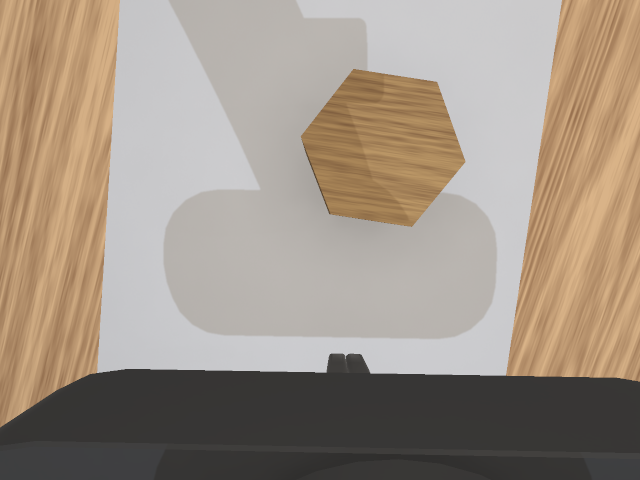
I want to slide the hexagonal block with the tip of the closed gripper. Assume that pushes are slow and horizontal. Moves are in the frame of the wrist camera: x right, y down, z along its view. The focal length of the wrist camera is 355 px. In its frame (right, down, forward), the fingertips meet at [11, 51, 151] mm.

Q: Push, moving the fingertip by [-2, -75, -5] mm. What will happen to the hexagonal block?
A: It slides, and turns clockwise by about 10° (seen from above).

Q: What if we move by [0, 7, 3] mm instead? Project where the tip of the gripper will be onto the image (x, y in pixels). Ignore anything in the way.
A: [345, 375]

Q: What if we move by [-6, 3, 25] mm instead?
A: [329, 348]

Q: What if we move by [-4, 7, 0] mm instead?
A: [336, 376]

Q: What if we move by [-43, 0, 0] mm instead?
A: [244, 360]

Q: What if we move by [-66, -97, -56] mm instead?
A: [115, 70]
